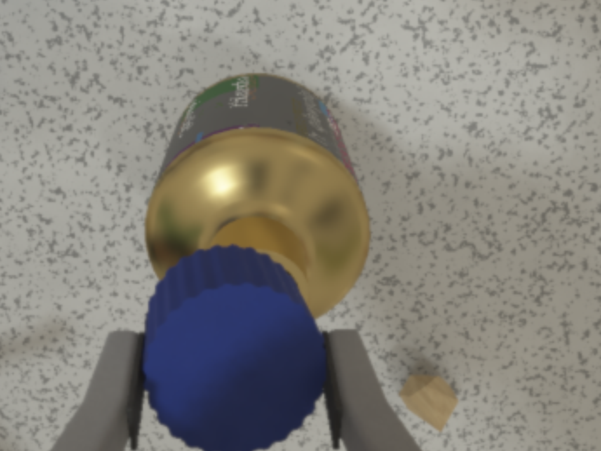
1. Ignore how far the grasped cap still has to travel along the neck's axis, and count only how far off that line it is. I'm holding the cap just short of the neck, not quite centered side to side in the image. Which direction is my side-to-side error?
Leftward.
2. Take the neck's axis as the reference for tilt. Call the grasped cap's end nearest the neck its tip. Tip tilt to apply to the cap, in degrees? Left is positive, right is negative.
-9°
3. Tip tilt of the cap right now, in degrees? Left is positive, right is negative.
+9°
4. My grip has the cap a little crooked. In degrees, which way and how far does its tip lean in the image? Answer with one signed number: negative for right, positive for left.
9°
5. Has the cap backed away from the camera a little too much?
No
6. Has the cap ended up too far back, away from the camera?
No
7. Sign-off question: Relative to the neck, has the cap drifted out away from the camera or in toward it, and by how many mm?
In toward the camera, 12.1 mm
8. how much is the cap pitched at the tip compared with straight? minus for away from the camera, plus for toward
-10°
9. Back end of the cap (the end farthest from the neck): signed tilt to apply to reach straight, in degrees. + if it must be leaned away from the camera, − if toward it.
10°
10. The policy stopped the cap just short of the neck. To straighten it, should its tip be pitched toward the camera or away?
Its tip should be pitched toward the camera.
